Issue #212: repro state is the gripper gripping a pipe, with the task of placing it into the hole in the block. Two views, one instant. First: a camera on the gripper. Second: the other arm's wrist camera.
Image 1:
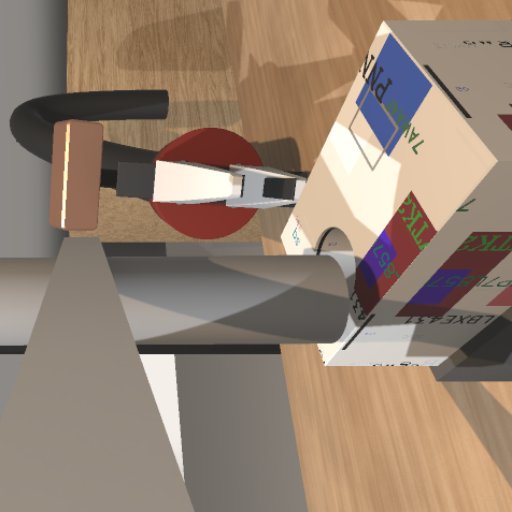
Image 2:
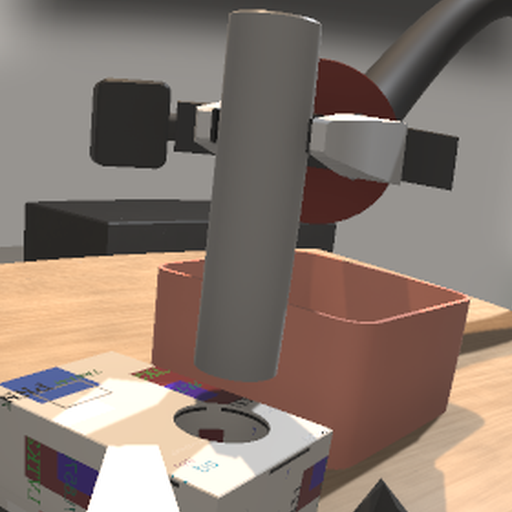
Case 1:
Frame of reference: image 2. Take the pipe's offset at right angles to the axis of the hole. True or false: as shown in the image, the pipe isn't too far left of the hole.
True
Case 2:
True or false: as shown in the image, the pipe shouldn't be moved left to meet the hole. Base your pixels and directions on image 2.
False
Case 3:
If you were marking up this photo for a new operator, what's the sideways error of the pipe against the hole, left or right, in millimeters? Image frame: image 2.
Right, 1.7 mm
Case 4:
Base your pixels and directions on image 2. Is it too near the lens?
No
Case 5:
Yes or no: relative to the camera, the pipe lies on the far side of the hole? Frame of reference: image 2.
Yes
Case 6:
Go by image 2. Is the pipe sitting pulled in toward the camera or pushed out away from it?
Pushed out away from the camera, 17.7 mm.
